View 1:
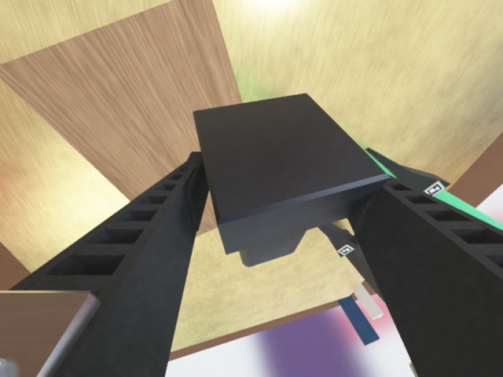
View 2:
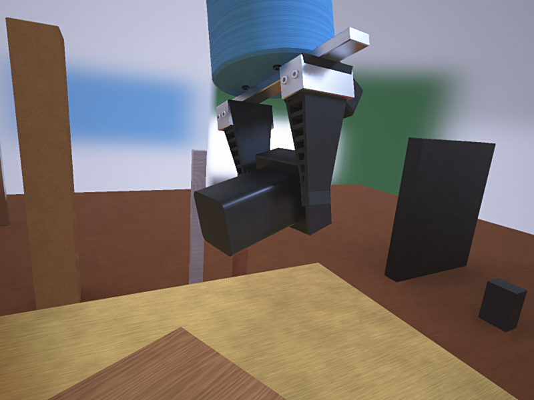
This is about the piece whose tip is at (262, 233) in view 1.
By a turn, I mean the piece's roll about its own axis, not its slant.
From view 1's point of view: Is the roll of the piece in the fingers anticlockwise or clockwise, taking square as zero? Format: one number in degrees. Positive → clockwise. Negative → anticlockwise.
-16.9

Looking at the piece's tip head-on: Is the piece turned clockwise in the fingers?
yes

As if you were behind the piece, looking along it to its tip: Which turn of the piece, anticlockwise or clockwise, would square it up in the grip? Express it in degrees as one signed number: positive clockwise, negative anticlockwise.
16.9
